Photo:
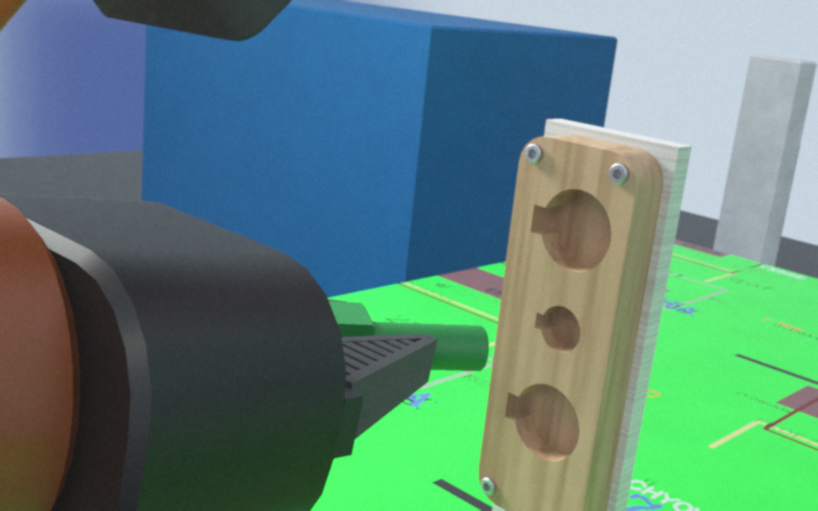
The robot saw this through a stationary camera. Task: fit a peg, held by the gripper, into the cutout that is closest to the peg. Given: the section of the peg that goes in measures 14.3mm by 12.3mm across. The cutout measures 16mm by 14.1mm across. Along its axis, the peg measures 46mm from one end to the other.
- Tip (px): (482, 348)
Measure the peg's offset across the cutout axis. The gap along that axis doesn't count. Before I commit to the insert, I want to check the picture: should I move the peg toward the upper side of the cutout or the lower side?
Move it toward the lower side in the picture.
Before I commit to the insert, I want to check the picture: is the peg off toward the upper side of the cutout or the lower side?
It's off toward the upper side in the picture.
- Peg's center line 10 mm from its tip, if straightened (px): (458, 355)
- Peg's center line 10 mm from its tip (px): (446, 347)
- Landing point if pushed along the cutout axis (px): (560, 324)
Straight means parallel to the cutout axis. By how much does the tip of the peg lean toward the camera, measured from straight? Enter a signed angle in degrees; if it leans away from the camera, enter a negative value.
29.7°
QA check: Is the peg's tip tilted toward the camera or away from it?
The tip is tilted 29.7° toward the camera.
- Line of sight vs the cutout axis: 37.0 degrees
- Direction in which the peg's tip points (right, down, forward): [0.97, 0.05, 0.23]
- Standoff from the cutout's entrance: 35.9 mm
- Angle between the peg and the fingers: 34.9 degrees
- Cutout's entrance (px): (560, 329)
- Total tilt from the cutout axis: 34.3 degrees
